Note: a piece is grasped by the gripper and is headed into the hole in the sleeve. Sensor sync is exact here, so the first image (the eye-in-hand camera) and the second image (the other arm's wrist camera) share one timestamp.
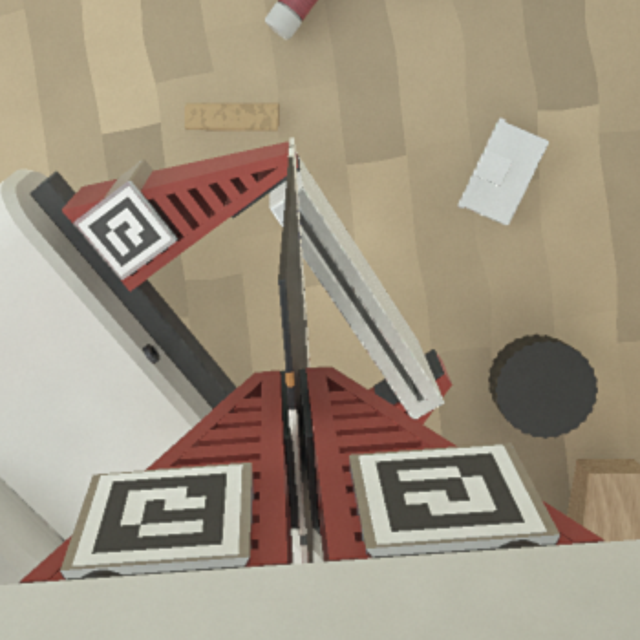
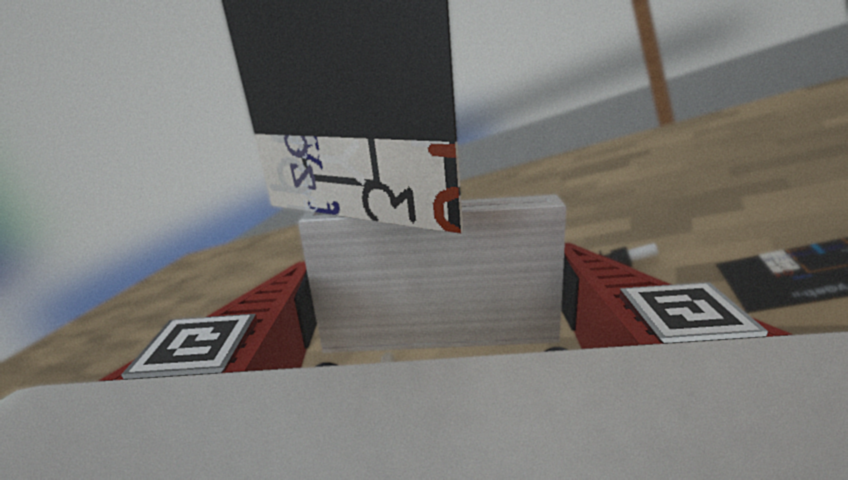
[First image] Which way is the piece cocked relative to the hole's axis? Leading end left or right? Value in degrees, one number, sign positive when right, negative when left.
3
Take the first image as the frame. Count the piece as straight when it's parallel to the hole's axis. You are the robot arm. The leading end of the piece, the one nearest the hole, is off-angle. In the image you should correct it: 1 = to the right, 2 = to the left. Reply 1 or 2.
2
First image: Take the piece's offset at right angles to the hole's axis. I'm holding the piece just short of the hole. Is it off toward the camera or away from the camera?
It's off toward the camera.
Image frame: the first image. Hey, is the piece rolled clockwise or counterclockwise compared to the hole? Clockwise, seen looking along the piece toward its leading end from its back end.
Clockwise
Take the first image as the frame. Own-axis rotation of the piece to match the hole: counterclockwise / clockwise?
Counterclockwise
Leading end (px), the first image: (301, 264)
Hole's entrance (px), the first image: (362, 311)
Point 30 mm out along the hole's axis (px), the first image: (378, 368)
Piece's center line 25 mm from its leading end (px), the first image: (300, 306)
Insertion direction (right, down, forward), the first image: [0.00, -0.42, 0.91]
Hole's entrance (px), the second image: (430, 206)
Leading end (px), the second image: (355, 217)
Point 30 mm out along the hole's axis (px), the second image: (420, 72)
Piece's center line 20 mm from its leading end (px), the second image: (340, 129)
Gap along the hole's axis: 0.2 mm
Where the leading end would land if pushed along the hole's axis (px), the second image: (355, 218)
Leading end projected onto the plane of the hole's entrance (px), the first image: (301, 263)
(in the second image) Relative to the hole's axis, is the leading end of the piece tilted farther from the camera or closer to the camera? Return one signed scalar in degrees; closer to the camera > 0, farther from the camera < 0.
-2
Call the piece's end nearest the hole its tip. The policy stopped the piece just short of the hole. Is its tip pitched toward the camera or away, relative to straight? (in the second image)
Its tip is pitched away from the camera.
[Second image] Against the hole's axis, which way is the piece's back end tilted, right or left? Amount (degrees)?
1° left
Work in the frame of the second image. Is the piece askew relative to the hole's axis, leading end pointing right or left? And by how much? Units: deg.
1° right
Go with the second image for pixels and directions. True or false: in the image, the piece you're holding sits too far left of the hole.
True
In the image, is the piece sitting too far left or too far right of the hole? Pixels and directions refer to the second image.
Left
